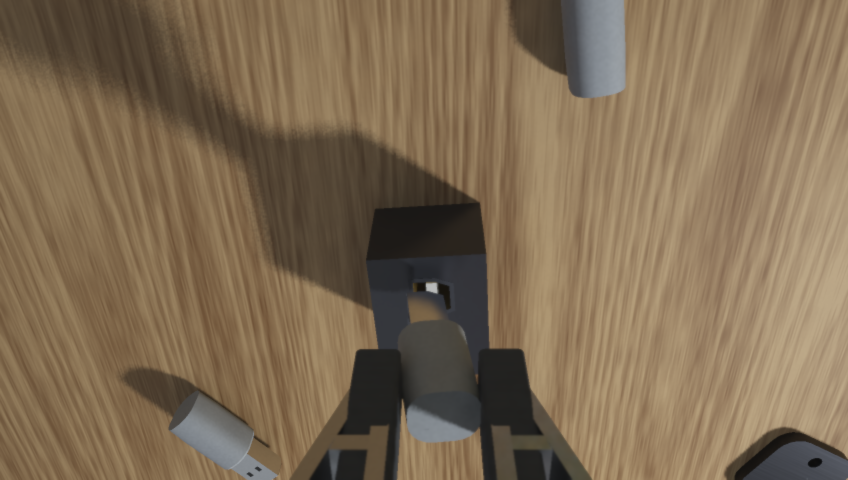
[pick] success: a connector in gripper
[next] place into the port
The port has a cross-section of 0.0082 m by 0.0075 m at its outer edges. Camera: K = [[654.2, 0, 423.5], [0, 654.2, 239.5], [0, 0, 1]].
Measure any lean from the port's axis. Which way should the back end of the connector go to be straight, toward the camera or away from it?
Away from the camera, by 3°.

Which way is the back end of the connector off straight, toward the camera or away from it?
Toward the camera, by 3°.

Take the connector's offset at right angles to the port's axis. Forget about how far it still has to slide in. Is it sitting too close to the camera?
Yes

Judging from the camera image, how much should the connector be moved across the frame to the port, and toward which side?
1 mm toward the right

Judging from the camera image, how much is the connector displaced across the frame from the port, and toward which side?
1 mm toward the left

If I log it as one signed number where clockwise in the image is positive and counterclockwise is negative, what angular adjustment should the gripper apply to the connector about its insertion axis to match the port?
-3°

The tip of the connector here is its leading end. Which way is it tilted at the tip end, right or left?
left
